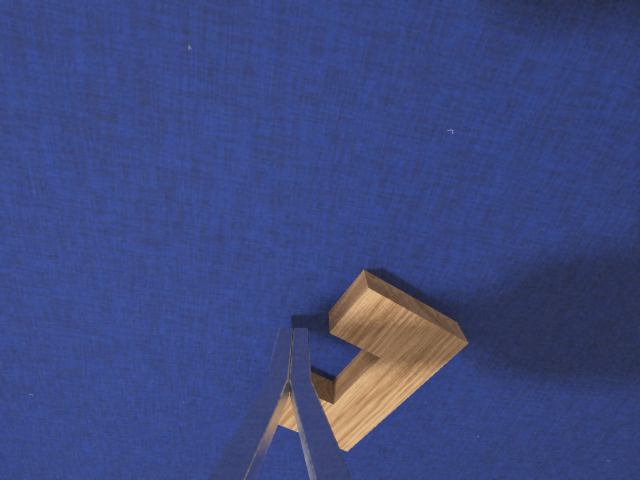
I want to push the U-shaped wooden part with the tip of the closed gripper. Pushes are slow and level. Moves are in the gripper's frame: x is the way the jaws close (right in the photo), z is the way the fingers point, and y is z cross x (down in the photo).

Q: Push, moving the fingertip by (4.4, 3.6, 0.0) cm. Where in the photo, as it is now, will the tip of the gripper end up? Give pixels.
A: (379, 388)

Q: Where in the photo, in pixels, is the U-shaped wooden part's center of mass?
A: (360, 373)

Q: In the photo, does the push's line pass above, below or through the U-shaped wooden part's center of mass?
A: Through it

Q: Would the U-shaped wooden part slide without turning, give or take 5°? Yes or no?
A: Yes

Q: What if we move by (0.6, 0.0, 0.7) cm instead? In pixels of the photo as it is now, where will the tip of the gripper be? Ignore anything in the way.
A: (306, 326)
